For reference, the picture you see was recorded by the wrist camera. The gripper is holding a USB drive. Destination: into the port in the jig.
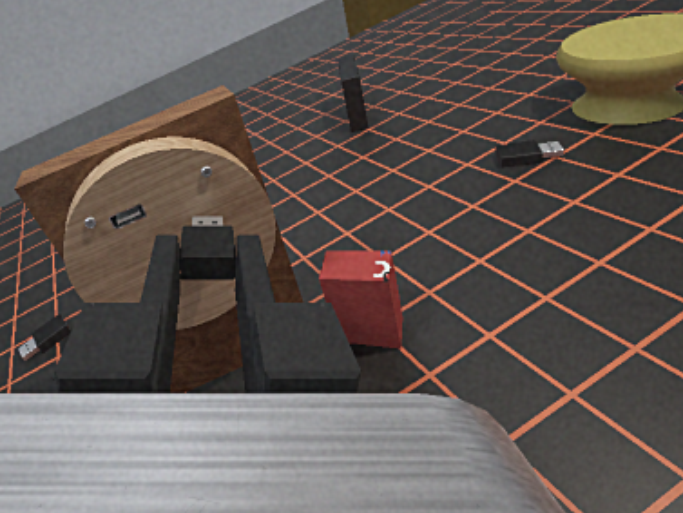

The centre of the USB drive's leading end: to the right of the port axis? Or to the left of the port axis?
right
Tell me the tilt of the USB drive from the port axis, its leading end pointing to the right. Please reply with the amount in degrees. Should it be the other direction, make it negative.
11.6
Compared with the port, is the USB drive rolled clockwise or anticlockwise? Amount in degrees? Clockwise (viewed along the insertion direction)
clockwise, 20.7 degrees
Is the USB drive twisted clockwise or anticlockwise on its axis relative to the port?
clockwise
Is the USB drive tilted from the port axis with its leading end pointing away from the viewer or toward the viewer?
away
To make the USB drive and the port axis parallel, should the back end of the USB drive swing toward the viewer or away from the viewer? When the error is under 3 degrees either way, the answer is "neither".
away
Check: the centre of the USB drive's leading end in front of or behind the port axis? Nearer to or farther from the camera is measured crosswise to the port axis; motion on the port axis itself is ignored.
behind
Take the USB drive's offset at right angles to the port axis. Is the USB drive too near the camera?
No
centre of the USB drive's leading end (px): (207, 221)
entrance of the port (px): (127, 216)
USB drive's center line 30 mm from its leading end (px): (207, 260)
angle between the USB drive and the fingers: 0.0 degrees
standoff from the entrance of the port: 3 mm
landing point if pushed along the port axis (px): (205, 217)
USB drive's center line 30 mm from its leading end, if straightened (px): (227, 264)
